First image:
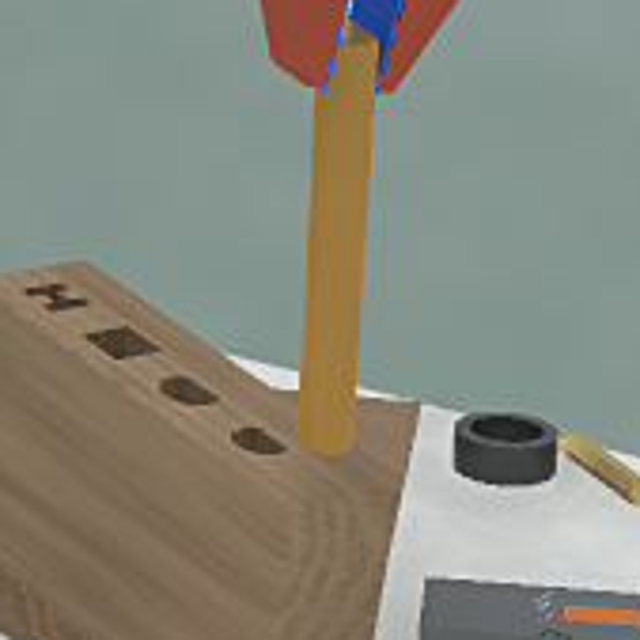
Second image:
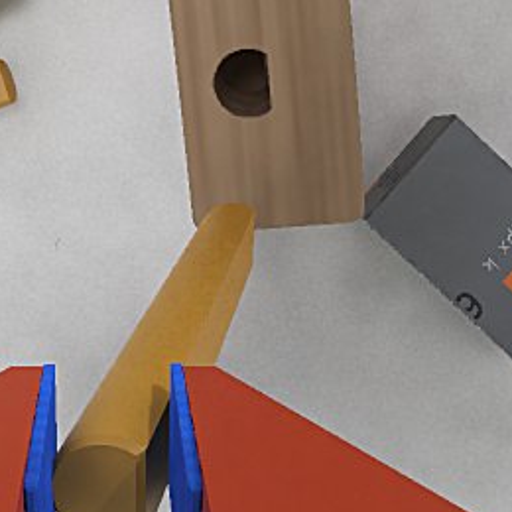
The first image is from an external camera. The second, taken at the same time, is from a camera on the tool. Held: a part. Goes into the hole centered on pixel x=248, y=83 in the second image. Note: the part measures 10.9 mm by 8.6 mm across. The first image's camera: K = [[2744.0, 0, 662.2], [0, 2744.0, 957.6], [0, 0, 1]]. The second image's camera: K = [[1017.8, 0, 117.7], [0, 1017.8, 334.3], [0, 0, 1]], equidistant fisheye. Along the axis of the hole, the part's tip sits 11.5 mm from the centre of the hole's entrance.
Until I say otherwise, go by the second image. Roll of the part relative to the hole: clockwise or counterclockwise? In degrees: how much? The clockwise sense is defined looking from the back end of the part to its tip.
7° clockwise
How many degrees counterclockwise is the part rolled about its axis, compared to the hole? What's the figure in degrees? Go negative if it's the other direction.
-7
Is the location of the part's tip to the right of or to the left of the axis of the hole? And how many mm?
1.6 mm left
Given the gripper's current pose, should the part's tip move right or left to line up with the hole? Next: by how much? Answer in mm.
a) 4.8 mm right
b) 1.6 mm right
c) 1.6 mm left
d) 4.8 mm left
b
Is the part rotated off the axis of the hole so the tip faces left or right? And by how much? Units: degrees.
7° right
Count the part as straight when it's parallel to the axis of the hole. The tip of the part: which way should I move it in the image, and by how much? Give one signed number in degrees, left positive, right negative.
7°
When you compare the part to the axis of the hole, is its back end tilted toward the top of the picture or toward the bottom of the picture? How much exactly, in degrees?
1° down
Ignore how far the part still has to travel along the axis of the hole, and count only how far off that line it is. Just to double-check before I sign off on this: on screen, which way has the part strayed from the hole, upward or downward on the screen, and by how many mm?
Downward, 22.6 mm
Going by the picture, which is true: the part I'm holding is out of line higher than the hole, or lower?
lower
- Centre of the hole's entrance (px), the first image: (260,440)
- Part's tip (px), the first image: (325,442)
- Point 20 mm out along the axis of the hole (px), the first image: (273,347)
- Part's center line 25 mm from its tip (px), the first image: (332,324)
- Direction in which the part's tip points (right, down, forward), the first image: [-0.13, 0.74, 0.65]
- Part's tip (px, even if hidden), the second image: (234,235)
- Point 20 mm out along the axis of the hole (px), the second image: (250,99)
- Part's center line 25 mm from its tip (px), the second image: (210,285)
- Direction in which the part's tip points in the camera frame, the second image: [0.23, -0.35, 0.91]
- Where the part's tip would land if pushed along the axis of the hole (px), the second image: (234,217)
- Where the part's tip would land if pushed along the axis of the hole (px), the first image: (316,495)
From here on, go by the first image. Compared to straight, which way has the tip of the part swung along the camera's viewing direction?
Away from the camera
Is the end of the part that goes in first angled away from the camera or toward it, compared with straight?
away
